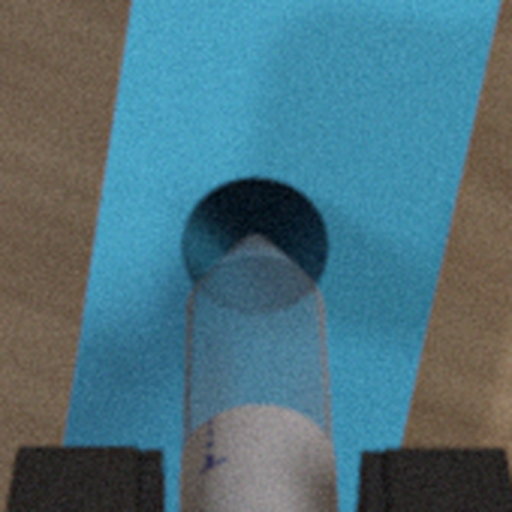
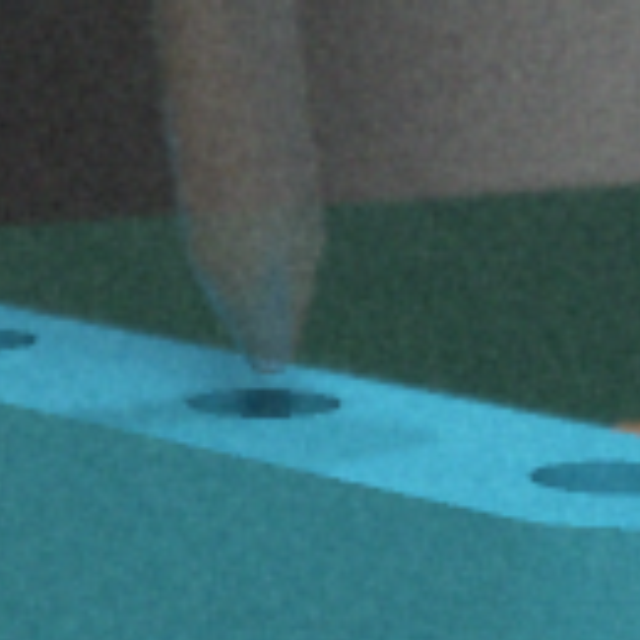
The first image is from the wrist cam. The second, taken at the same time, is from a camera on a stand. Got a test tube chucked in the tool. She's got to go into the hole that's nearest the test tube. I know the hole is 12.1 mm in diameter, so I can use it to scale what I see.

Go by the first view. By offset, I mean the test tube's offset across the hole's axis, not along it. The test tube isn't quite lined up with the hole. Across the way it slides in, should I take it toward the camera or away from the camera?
away
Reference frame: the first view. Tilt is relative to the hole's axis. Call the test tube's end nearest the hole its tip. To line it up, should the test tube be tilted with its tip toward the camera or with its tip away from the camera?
Tilt it 10° with its tip away from the camera.
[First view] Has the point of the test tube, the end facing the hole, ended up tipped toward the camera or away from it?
Toward the camera
